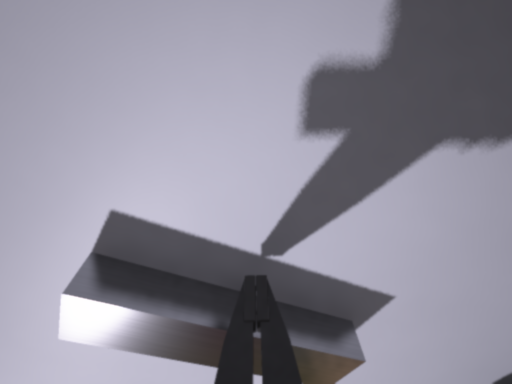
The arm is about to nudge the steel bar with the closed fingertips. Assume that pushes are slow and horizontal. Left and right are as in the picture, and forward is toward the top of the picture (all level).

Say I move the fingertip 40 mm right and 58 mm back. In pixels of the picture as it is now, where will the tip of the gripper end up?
(318, 338)

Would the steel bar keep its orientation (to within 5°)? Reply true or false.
false
